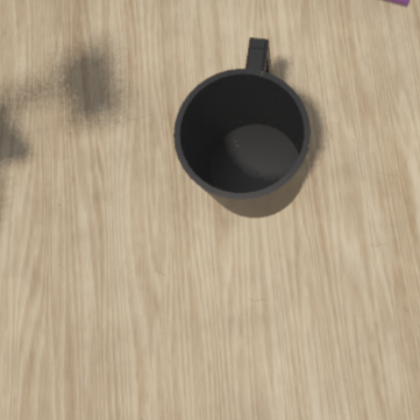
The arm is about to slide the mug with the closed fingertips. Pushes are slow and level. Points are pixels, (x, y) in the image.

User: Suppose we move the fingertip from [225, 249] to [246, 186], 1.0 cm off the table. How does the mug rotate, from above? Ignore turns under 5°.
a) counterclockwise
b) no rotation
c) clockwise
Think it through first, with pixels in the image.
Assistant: In the image, it goes mostly up.
The center of mass is at [252, 147]. Projected to the push's height, it's at [255, 158].
The push's line passes through the center of mass.
Pushing up, through the center of mass, slides it with almost no turn.
Answer: b
